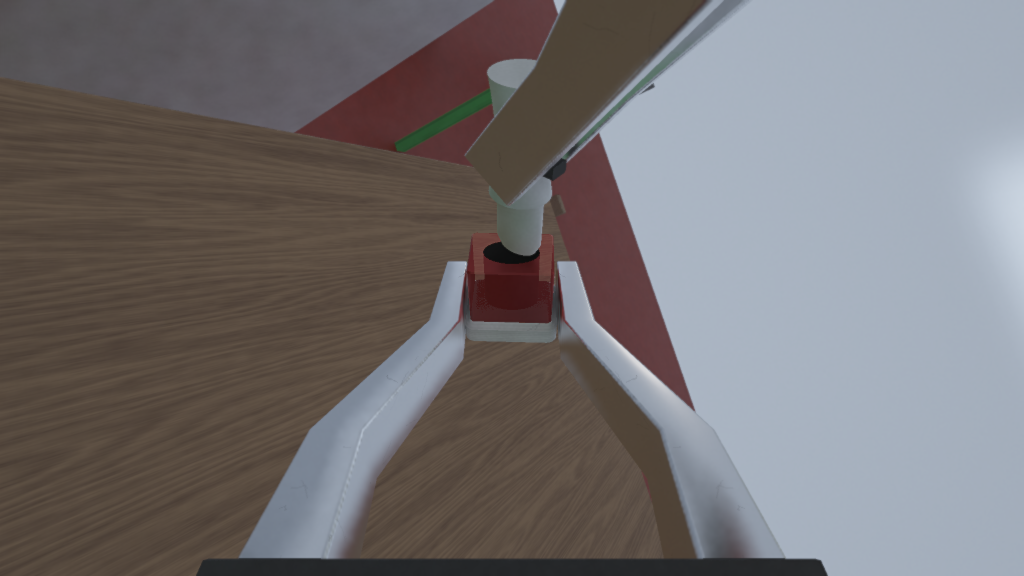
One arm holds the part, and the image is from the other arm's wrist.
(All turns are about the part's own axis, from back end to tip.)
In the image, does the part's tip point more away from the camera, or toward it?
Away

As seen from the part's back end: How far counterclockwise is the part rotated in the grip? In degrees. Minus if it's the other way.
-9

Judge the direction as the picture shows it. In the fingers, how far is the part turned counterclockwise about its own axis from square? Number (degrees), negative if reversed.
-9

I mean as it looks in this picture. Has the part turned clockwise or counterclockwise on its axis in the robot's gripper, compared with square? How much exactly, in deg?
Clockwise, 9°

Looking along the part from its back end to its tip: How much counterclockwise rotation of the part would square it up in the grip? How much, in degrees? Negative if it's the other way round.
9
